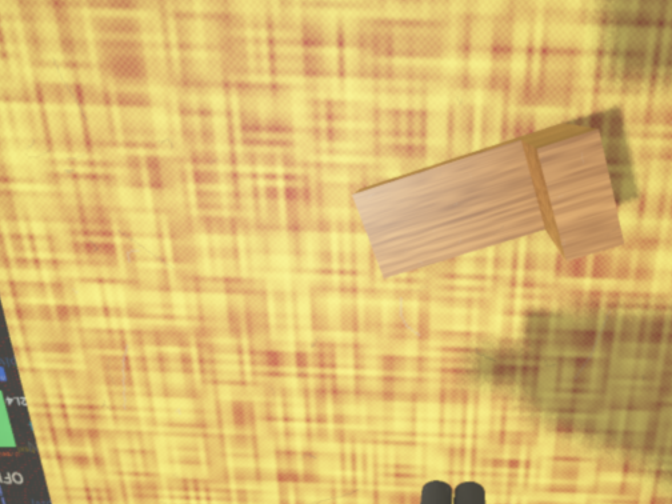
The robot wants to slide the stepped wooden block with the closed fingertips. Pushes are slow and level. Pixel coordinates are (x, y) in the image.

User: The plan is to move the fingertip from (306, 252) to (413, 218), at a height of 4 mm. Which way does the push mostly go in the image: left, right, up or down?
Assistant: right

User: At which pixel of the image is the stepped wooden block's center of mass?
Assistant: (505, 196)

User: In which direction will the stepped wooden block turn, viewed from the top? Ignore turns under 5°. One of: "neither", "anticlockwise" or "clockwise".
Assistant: neither
